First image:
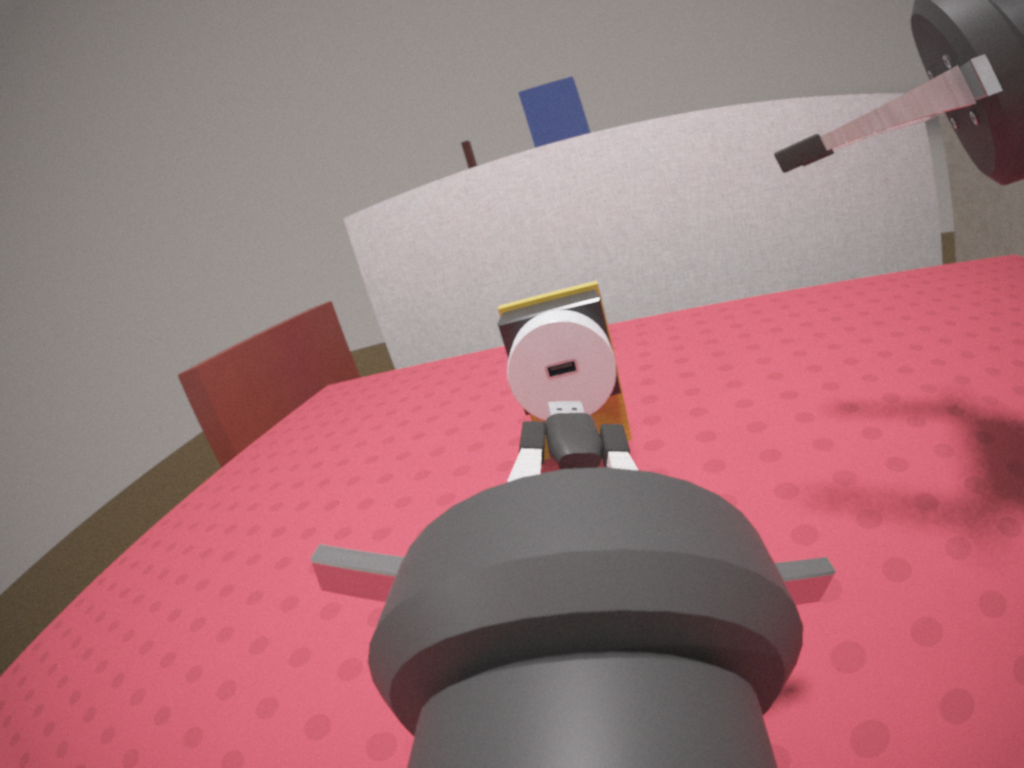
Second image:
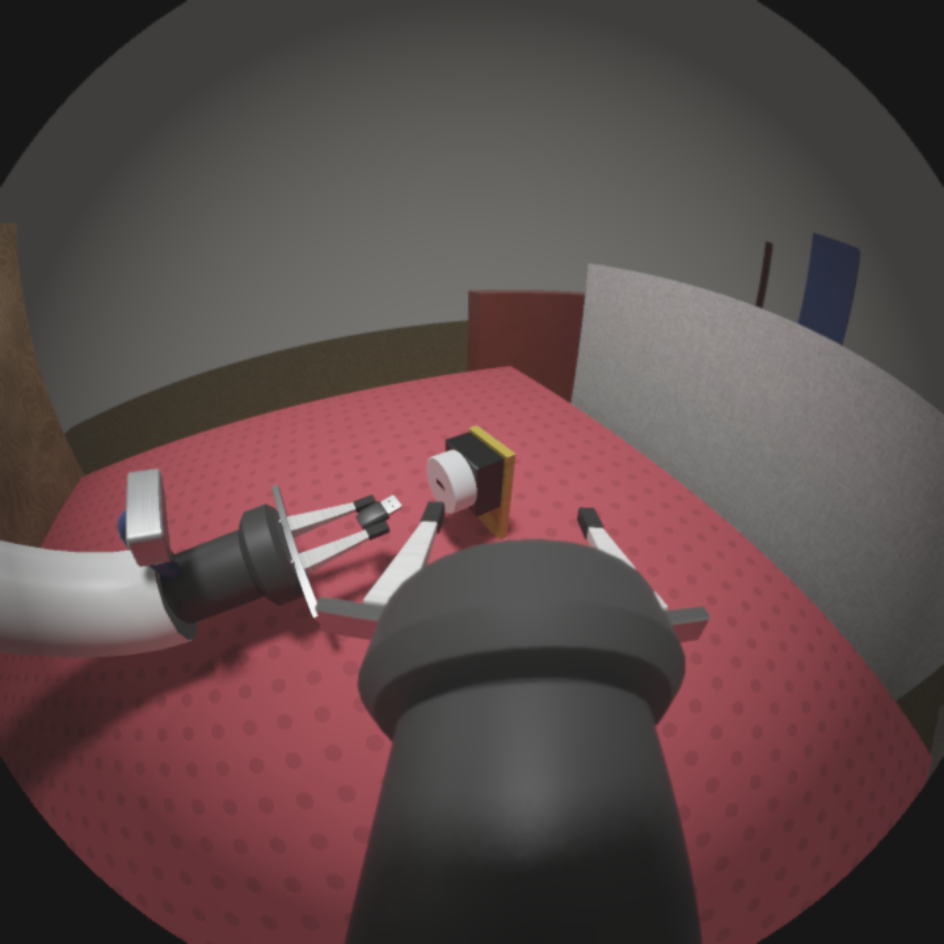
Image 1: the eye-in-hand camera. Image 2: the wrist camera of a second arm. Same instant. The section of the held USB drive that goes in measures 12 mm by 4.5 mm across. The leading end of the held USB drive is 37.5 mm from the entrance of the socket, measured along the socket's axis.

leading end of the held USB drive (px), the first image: [564, 406]
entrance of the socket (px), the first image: [561, 369]
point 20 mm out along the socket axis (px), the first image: [562, 386]
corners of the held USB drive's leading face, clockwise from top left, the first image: [548, 401], [580, 401], [580, 411], [547, 412]
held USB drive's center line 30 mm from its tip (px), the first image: [577, 454]
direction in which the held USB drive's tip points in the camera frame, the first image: [-0.05, -0.44, 0.90]
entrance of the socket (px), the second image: [440, 484]
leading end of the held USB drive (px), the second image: [397, 501]
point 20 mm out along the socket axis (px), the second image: [417, 492]
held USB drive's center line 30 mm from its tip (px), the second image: [364, 521]
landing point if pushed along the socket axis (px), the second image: [440, 485]
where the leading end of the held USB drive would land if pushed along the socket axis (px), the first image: [562, 371]

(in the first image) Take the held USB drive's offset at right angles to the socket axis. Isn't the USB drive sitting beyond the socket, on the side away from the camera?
Yes

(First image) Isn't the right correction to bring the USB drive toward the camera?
Yes

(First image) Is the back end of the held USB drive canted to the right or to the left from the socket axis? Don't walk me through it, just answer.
right

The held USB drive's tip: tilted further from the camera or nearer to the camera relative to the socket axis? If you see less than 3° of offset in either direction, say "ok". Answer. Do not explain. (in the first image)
nearer

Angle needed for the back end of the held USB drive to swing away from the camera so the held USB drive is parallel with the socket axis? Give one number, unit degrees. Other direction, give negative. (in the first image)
-6

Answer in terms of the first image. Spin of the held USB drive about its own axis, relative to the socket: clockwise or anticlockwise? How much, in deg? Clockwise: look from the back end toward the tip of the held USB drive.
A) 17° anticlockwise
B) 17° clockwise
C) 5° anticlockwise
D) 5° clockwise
B
